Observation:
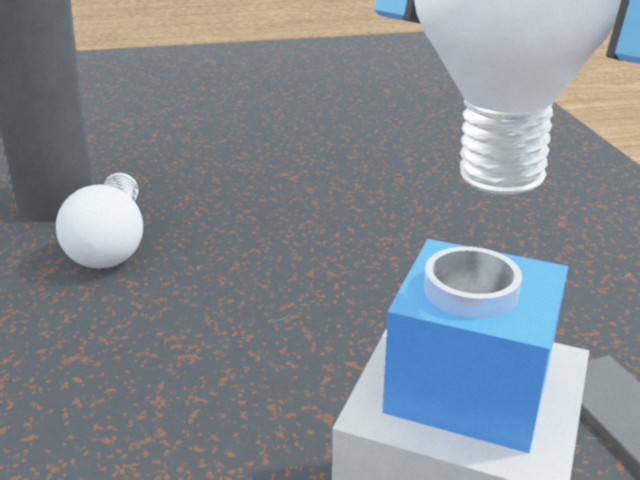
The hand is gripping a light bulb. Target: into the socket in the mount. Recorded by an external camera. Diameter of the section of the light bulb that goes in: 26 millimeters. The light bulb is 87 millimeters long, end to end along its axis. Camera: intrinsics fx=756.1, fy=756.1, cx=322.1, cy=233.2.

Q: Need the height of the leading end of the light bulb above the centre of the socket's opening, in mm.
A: 37.1 mm
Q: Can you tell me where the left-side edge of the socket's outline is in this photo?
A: (432, 265)
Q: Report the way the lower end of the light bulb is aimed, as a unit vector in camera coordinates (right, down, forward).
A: [0.05, 0.85, 0.52]
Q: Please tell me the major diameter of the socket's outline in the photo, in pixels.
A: 83 px
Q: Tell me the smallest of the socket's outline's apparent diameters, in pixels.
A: 43 px
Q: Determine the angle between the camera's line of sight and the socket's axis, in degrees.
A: 58°
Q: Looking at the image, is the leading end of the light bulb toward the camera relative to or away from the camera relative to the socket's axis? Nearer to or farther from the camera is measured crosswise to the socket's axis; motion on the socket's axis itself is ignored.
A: Toward
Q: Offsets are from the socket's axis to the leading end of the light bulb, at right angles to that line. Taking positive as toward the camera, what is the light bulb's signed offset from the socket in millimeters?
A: +2.5 mm
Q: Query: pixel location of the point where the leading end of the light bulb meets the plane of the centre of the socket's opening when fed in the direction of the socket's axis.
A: (488, 277)
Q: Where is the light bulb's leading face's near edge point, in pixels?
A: (500, 193)
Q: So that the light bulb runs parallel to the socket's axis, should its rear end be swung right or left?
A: Right
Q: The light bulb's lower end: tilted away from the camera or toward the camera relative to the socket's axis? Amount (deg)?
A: Away, 2°
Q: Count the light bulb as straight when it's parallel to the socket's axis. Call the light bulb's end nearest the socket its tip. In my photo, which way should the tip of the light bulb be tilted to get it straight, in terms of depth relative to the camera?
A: Toward the camera
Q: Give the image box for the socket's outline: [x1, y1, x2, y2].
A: [432, 250, 514, 294]
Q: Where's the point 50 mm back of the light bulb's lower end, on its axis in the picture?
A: (515, 12)
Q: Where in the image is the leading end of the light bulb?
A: (502, 175)
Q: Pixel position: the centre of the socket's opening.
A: (473, 271)
